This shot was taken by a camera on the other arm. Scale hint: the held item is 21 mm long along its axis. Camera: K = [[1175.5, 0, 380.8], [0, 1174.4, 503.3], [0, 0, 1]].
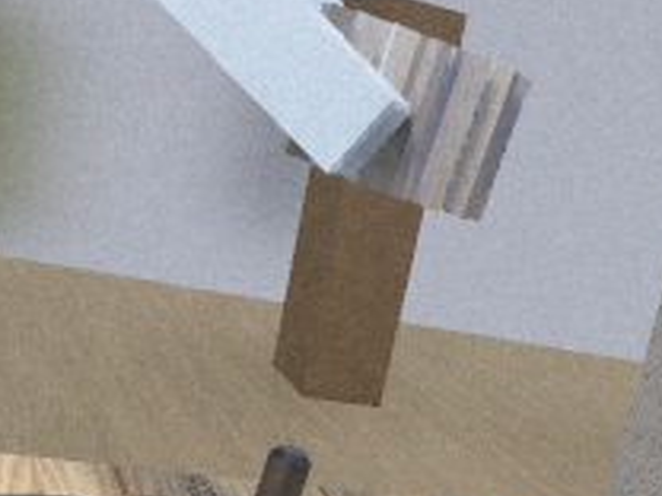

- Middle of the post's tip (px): (293, 450)
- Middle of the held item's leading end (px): (380, 183)
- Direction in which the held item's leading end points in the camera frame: [-0.33, 0.89, 0.31]
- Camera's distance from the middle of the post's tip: 19.1 cm
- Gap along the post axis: 44.1 mm
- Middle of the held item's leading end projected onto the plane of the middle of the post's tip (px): (289, 448)
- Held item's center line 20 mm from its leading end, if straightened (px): (425, 49)
